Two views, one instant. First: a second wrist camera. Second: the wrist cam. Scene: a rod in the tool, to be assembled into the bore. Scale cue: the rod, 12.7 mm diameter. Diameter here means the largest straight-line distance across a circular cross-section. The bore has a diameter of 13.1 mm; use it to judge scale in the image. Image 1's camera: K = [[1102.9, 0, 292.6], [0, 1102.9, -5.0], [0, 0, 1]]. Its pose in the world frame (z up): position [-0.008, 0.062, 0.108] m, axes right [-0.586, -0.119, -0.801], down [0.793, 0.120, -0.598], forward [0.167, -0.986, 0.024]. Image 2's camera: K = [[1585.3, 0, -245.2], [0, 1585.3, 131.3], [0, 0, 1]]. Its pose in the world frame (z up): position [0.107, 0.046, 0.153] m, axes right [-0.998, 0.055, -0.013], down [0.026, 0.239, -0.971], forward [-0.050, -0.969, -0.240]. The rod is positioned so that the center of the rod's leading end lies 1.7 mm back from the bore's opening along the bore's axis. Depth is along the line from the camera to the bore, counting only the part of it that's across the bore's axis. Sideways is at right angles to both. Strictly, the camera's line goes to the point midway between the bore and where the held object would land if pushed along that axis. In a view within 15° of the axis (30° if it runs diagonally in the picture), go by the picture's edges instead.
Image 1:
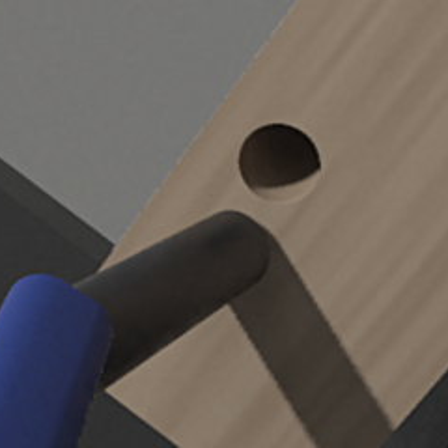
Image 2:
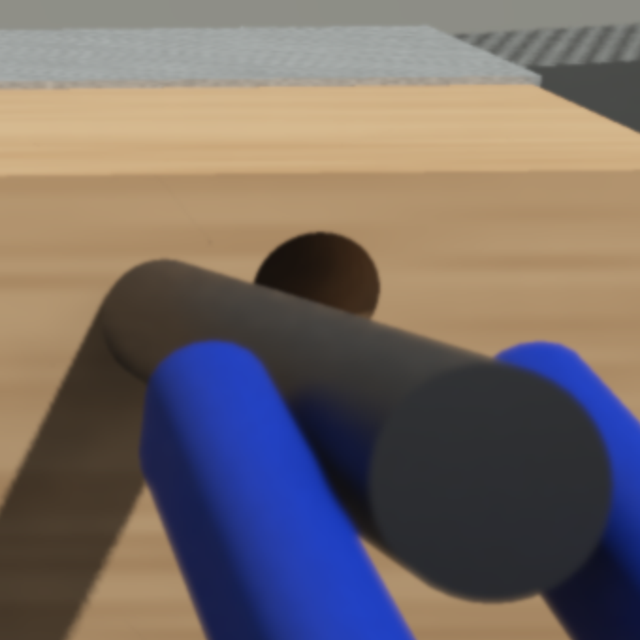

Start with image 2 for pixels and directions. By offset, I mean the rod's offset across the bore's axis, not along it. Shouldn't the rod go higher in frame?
Yes
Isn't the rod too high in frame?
No
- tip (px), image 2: (164, 321)
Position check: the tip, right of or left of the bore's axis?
left
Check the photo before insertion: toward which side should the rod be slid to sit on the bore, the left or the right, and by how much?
The right, 16 mm
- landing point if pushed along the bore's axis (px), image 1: (234, 245)
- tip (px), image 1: (232, 250)
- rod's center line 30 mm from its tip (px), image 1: (138, 306)
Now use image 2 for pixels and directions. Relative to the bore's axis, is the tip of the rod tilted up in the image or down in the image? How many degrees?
down, 14 degrees
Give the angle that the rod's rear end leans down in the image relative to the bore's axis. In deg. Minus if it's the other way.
-14
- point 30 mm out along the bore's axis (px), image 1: (239, 238)
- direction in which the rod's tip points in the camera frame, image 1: [0.36, -0.03, 0.93]
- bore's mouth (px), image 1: (279, 163)
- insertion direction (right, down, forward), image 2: [0.01, -0.24, 0.97]
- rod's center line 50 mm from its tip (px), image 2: (324, 400)
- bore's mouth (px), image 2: (315, 292)
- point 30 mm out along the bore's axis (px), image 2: (433, 414)
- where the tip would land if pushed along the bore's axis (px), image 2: (160, 315)
